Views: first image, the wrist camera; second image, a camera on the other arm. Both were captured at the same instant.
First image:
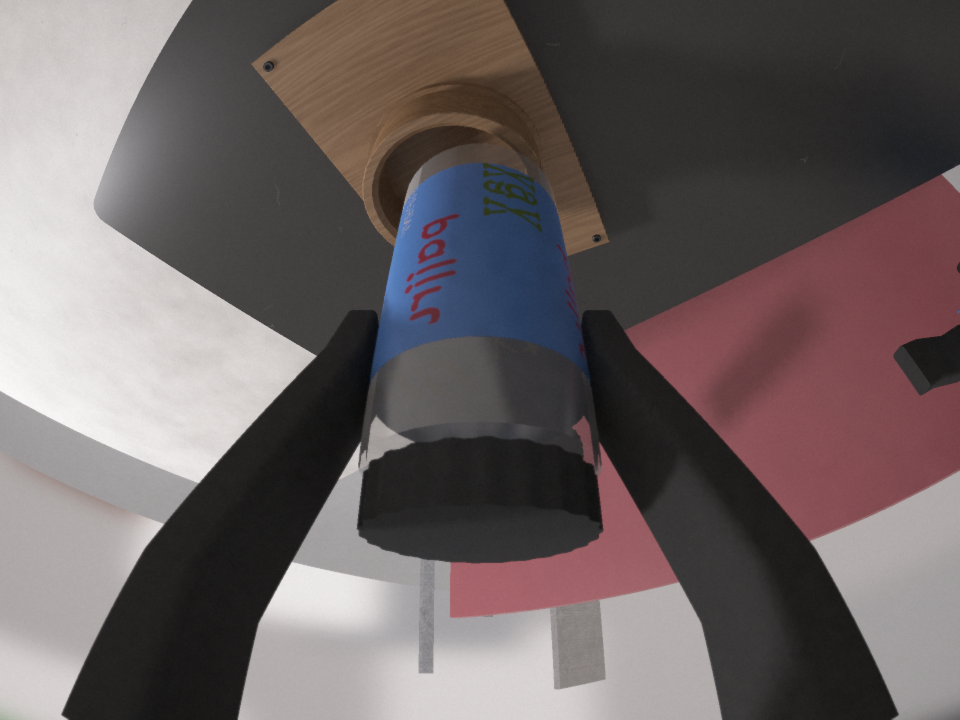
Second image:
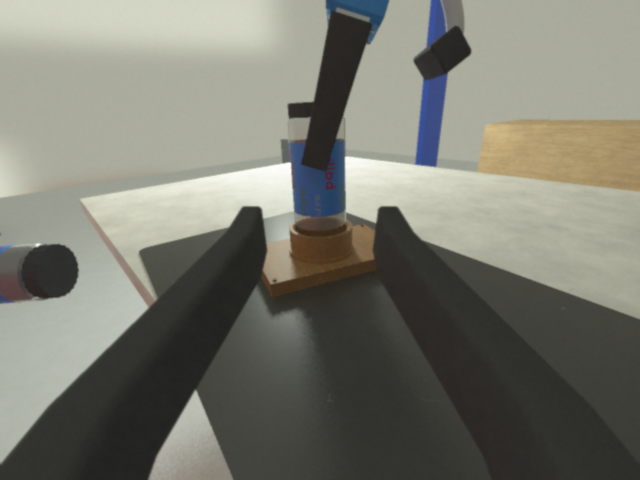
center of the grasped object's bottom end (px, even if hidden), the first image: [479, 206]
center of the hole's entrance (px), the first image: [453, 197]
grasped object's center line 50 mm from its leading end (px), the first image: [479, 308]
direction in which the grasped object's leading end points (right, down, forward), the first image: [0.00, -0.81, 0.59]
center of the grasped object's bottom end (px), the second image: [320, 222]
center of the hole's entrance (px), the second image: [320, 225]
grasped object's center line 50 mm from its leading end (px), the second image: [318, 174]
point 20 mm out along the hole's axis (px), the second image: [320, 207]
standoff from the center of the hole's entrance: 7 mm
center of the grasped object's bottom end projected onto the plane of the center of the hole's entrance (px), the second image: [320, 228]
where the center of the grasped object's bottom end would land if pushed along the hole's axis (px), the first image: [479, 196]
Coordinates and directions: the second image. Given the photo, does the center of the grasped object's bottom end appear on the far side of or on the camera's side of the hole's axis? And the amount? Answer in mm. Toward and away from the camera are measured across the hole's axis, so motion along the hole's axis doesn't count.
camera's side, 9 mm
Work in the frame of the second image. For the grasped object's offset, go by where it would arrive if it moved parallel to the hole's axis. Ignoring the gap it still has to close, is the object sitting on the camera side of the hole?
Yes
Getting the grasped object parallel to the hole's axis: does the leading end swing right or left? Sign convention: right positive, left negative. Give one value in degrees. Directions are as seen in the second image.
0
